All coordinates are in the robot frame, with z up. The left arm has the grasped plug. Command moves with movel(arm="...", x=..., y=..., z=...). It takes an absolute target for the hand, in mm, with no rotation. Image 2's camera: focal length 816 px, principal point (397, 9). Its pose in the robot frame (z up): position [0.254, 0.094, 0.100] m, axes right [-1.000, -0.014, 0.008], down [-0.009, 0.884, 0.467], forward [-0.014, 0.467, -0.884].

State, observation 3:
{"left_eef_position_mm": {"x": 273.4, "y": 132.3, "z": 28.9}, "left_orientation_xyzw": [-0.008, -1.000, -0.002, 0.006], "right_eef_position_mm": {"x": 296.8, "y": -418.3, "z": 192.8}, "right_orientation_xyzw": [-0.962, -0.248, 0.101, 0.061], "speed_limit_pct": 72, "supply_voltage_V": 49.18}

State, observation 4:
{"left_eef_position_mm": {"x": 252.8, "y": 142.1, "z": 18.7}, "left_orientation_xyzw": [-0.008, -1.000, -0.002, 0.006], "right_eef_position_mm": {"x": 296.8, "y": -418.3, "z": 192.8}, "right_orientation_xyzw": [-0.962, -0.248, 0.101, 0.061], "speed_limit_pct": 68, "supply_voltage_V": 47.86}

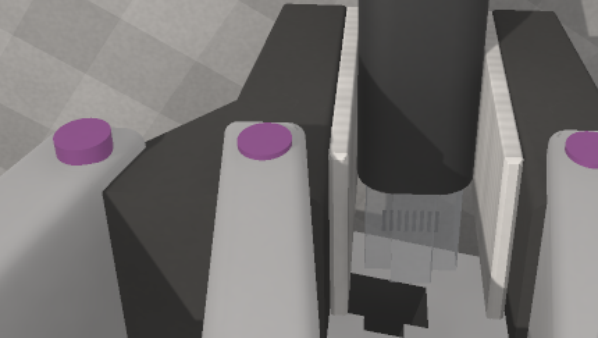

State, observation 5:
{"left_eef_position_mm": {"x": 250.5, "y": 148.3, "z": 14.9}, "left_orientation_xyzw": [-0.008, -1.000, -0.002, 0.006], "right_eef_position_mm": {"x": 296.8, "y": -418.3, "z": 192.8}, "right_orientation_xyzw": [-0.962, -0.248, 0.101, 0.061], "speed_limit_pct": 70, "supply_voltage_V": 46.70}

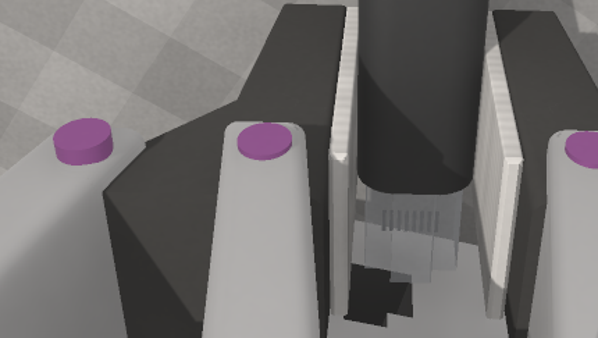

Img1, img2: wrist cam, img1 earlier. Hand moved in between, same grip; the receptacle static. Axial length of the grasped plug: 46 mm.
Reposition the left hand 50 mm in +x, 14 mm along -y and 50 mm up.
movel(arm="left", x=300.5, y=134.3, z=64.9)
